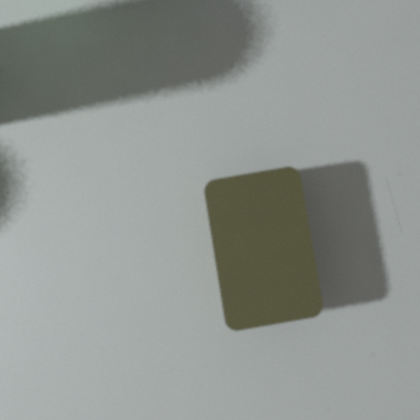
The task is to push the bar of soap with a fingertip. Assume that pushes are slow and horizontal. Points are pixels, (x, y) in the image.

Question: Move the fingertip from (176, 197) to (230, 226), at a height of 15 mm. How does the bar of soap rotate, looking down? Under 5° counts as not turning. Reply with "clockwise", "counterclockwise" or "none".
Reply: clockwise
